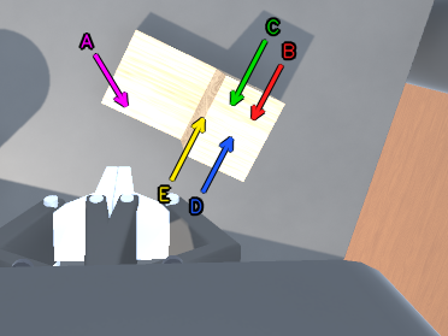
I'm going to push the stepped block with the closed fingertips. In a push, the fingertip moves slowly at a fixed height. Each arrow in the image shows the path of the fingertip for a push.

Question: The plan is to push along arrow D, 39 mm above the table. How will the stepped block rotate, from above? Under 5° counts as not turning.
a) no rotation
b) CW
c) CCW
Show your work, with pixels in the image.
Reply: The push goes from (203, 191) to (230, 139).
In the image, it goes mostly up.
The center of mass is at (205, 108). Projected to the push's height, it's at (210, 116).
The push's line passes right of the center of mass.
Pushing up, right of the center of mass, turns it counterclockwise.
Answer: c
